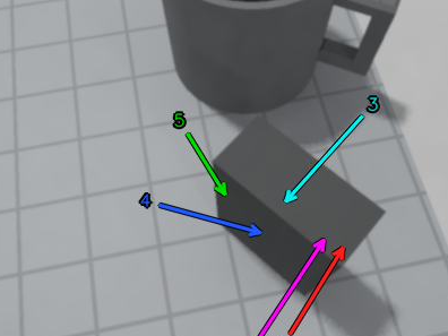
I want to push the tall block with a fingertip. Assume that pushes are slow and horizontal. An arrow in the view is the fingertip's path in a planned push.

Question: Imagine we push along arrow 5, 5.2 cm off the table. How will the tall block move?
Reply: It slides, and turns counterclockwise by about 15° (seen from above).
